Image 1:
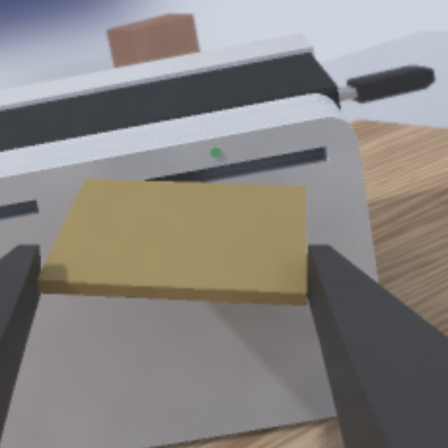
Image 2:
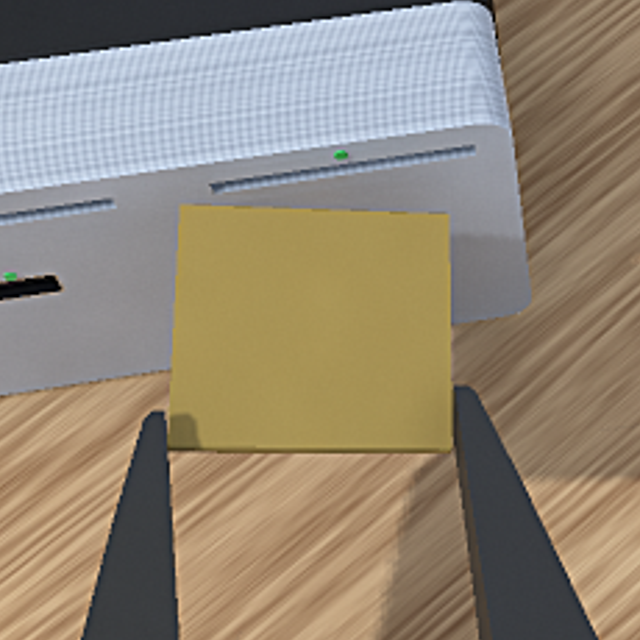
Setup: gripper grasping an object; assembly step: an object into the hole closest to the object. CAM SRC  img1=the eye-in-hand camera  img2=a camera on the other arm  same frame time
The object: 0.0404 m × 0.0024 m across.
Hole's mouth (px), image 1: x=219, y=173
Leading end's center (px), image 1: x=194, y=187
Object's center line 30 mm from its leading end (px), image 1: x=176, y=266
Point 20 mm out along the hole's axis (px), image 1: x=222, y=203
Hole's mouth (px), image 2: x=344, y=169
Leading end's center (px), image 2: x=316, y=211
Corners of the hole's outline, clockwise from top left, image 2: x=209, y=183, x=474, y=144, x=476, y=155, x=213, y=193
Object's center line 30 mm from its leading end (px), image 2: x=312, y=397
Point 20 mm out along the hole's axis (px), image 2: x=356, y=278
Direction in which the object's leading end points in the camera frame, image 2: [-0.06, -0.92, 0.39]
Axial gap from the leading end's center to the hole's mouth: 7 mm
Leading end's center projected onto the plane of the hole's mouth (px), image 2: x=312, y=173
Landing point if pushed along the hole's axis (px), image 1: x=194, y=177

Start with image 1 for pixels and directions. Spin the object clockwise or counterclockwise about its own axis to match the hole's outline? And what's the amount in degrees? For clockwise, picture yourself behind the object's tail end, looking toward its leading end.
Counterclockwise, 11 degrees

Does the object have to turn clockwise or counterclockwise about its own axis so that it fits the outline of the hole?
Counterclockwise

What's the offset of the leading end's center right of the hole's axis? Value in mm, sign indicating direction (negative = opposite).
-5

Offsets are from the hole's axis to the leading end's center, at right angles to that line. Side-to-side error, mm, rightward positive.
-5 mm

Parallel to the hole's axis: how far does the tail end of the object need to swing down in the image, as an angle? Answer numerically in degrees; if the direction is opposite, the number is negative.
-9

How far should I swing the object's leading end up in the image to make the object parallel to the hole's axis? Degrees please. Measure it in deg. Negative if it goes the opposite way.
-9

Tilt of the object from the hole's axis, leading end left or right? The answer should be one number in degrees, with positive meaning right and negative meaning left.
5

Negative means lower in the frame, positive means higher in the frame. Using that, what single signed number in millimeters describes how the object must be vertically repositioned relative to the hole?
+1 mm

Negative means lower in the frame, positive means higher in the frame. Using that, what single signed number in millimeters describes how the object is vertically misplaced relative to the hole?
-1 mm
